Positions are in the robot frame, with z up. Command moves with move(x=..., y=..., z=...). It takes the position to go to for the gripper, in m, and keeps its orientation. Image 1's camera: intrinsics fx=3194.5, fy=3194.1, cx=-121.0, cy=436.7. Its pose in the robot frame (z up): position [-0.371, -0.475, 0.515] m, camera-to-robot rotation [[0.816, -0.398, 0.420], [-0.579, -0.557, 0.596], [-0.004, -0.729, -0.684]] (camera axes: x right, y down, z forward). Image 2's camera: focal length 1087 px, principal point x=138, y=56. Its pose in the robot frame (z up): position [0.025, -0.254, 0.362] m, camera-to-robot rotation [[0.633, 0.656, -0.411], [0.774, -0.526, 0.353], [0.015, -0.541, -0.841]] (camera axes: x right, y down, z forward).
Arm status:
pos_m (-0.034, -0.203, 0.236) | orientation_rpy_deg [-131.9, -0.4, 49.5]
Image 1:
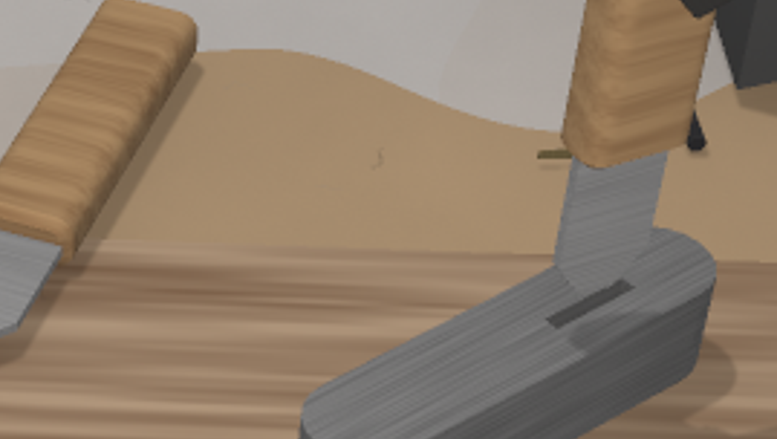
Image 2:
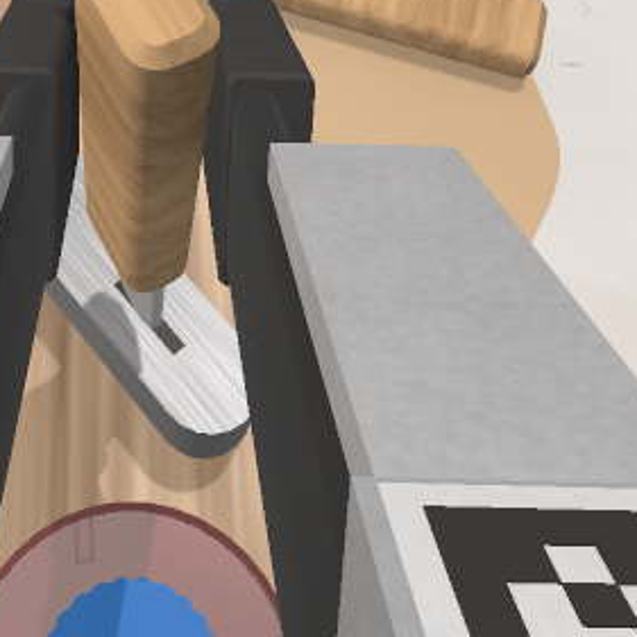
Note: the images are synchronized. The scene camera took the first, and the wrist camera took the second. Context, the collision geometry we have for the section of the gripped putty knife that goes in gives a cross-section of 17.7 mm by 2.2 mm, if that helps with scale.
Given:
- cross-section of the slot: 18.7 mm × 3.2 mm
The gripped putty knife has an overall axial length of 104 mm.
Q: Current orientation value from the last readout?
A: [-131.9, -0.4, 49.5]
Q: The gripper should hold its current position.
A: move(x=-0.034, y=-0.203, z=0.236)
